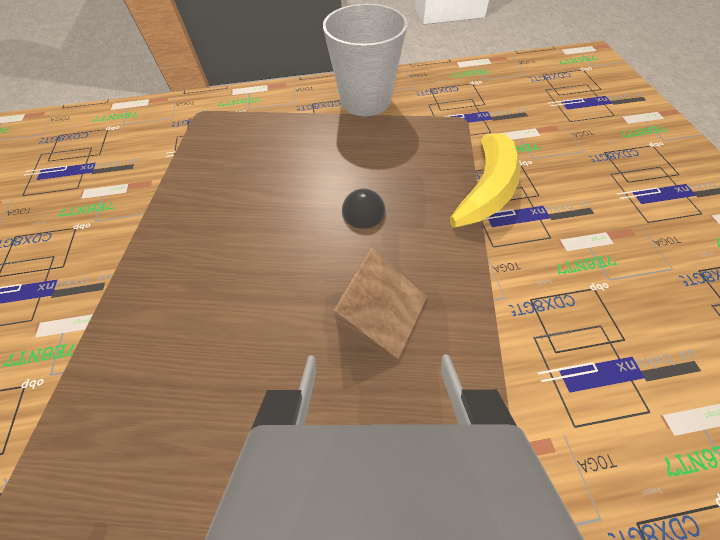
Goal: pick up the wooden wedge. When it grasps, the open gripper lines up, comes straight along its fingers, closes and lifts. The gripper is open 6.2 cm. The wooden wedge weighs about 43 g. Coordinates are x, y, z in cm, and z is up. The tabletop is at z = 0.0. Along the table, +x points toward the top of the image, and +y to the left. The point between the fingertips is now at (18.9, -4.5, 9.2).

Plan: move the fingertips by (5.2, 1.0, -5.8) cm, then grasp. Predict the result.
It slips out of the fingers as they lift.

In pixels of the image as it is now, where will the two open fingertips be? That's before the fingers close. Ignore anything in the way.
(317, 313) and (403, 313)

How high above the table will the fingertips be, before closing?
3.4 cm

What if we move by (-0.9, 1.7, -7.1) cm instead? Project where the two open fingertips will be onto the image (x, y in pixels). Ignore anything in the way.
(303, 407) and (397, 407)

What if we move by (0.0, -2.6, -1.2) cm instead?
(368, 370) and (487, 369)
